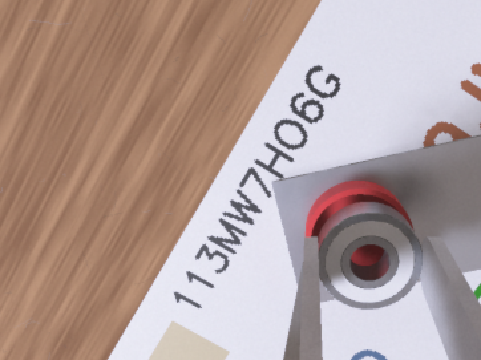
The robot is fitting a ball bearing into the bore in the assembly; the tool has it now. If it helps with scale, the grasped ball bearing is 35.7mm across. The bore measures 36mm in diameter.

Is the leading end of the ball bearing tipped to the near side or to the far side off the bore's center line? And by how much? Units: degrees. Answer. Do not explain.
Near side, 2.0°
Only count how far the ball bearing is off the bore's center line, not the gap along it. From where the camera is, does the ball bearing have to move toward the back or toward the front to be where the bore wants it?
front
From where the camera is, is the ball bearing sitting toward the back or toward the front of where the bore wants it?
back
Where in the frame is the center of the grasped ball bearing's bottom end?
[365, 248]
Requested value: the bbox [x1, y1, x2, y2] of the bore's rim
[311, 194, 408, 286]
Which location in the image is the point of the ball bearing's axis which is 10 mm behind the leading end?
[369, 260]
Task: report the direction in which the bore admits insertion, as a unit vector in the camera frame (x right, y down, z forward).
[0.00, -0.26, 0.97]
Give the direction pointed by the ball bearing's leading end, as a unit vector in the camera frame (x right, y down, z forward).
[0.00, -0.30, 0.96]
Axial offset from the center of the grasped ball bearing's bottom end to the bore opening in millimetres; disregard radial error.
3.4 mm
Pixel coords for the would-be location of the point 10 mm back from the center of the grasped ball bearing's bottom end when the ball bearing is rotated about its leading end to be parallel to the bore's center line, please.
[369, 259]
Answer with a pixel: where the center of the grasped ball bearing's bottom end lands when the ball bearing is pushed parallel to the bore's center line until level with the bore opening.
[364, 245]
